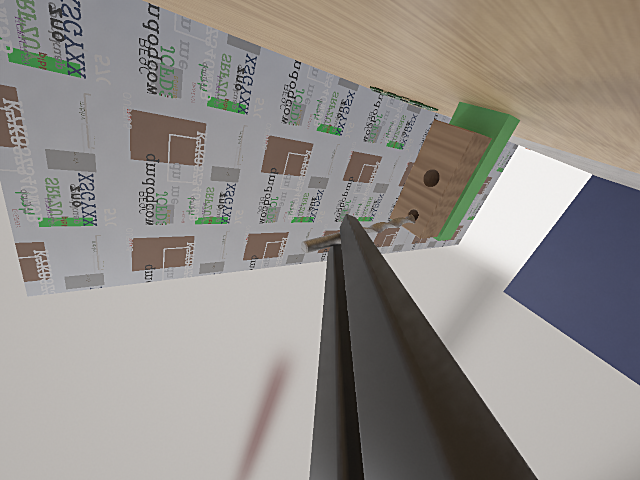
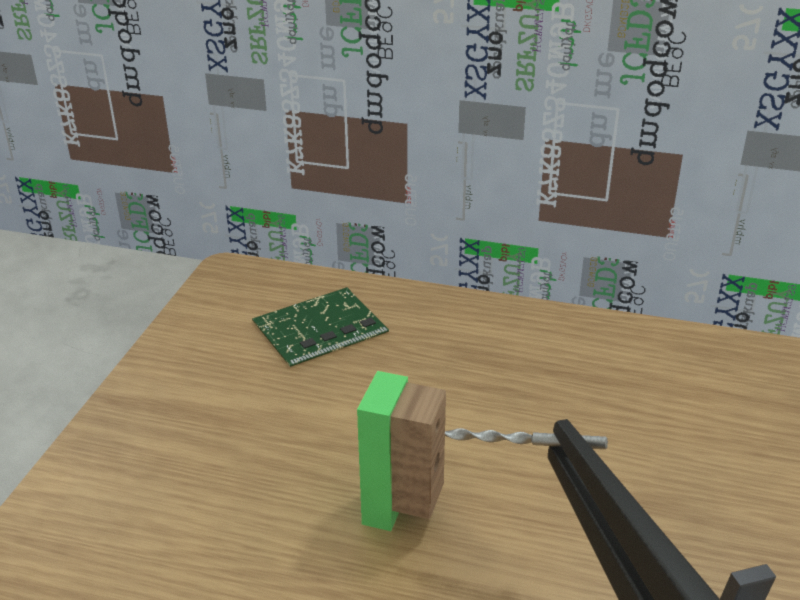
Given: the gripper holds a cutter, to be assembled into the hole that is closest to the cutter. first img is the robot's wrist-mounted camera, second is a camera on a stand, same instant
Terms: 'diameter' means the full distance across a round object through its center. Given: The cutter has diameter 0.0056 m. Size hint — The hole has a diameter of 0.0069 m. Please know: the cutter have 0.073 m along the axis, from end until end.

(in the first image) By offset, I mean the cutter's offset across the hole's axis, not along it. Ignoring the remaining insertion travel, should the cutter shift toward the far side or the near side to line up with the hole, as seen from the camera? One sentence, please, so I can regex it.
It should shift toward the far side.
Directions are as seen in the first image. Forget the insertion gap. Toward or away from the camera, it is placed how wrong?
Too much toward the camera
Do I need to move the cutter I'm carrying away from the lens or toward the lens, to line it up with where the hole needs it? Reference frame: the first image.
I need to move it away from the lens.
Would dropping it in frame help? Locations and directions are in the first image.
No
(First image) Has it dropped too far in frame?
Yes
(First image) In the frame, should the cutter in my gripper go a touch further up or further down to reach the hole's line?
up
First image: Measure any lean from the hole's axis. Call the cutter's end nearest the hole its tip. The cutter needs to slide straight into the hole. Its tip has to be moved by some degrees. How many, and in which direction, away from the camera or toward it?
5.7 degrees, away from the camera.
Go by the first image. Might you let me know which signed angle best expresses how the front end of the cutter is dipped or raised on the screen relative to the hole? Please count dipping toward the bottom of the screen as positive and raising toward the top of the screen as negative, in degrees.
-8.5°
